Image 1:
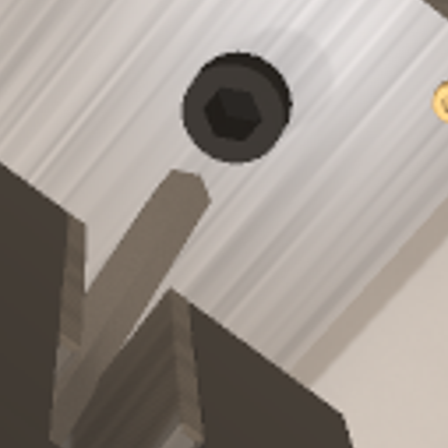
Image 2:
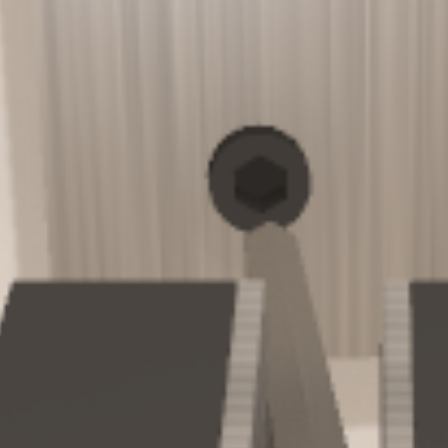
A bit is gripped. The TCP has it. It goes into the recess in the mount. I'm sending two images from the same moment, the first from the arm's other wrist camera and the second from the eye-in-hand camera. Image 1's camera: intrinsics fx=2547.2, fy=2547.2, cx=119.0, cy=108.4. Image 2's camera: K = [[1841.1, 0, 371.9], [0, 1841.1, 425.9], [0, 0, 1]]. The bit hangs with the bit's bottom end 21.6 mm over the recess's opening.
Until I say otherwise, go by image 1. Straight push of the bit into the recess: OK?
Yes. It's lined up and straight, so guide it straight in.

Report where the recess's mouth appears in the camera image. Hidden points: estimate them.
(232, 114)

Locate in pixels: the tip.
(184, 194)

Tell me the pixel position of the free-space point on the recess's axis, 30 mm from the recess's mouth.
(157, 229)

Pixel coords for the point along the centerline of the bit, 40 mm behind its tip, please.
(58, 389)

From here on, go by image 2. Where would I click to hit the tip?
(270, 248)

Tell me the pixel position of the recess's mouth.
(260, 184)

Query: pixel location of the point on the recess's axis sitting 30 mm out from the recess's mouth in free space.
(278, 273)

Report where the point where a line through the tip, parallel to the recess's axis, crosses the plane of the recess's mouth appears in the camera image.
(258, 187)

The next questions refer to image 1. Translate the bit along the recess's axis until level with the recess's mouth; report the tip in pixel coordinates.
(235, 113)
